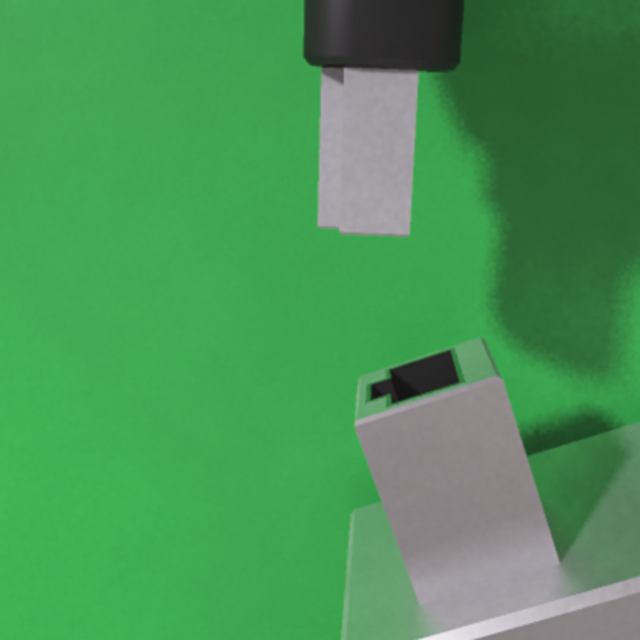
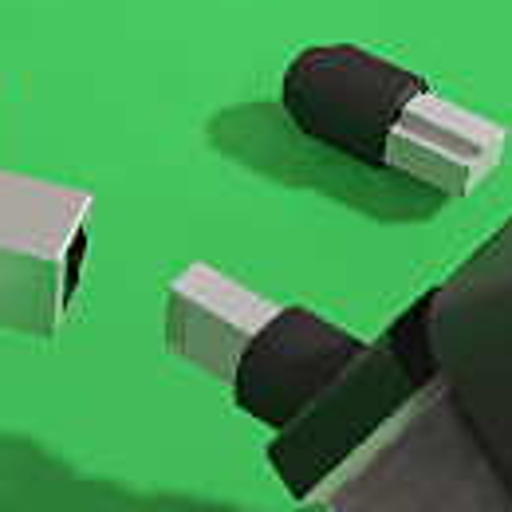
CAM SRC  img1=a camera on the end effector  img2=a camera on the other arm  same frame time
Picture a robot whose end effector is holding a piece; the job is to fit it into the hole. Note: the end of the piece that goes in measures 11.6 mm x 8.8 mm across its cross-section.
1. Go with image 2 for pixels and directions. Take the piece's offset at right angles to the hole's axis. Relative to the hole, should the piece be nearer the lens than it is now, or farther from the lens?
Nearer
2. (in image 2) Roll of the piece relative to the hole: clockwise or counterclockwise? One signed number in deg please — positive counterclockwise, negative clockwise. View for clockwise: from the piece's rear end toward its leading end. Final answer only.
0
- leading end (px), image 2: [179, 302]
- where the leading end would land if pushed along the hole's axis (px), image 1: [423, 372]
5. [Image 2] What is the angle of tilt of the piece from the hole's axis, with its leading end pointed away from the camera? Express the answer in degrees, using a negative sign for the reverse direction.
16
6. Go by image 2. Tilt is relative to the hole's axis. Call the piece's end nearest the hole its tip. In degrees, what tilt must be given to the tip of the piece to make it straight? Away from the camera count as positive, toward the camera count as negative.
-16°
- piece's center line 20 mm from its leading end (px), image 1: [383, 11]
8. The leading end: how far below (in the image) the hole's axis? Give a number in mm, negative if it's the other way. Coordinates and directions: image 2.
0.8
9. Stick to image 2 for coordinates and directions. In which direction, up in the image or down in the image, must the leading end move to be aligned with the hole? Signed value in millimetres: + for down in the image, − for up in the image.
-0.8
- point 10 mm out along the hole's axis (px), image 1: [392, 285]
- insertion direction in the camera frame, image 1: [0.32, 0.91, 0.26]
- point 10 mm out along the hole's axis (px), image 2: [139, 285]
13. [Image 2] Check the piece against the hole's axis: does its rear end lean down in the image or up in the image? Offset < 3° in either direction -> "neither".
down
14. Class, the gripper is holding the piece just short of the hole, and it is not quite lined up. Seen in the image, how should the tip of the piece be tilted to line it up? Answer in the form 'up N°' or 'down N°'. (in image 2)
down 14°
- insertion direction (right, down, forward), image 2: [-0.92, -0.29, 0.26]
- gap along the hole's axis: 16.0 mm
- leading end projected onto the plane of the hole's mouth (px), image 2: [71, 273]
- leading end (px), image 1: [374, 227]
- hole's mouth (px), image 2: [72, 267]
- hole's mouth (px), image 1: [422, 375]
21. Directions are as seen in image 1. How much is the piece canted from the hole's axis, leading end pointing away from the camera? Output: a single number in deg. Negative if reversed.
2
